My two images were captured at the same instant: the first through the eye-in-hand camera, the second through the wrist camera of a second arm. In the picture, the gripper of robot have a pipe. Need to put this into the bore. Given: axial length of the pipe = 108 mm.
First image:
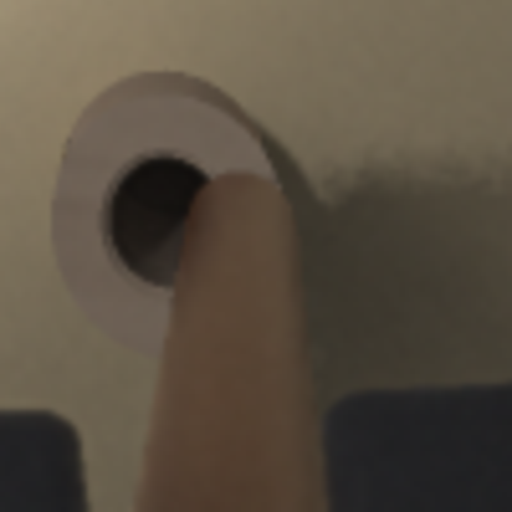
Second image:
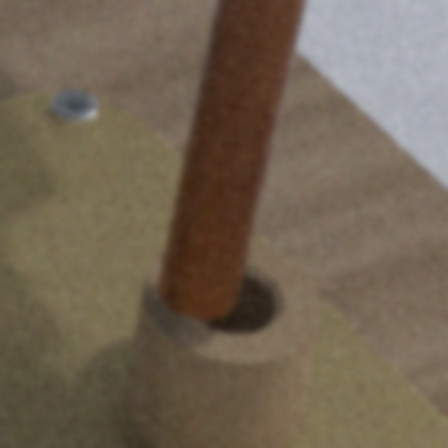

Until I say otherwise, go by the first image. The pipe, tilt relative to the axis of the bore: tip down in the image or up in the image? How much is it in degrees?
0°
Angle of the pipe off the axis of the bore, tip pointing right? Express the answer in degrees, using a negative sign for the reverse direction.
+3
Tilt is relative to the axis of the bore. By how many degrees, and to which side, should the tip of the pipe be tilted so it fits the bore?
3° to the left
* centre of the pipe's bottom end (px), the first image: (242, 231)
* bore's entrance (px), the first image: (168, 223)
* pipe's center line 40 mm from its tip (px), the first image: (234, 438)
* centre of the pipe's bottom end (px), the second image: (197, 290)
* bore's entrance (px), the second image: (232, 297)
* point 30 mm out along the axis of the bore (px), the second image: (281, 19)
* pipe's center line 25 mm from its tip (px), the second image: (250, 51)
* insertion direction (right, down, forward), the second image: [-0.06, 0.75, 0.66]
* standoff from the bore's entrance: 3.4 mm
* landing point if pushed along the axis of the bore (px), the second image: (192, 320)
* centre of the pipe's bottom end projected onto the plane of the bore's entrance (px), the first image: (239, 220)
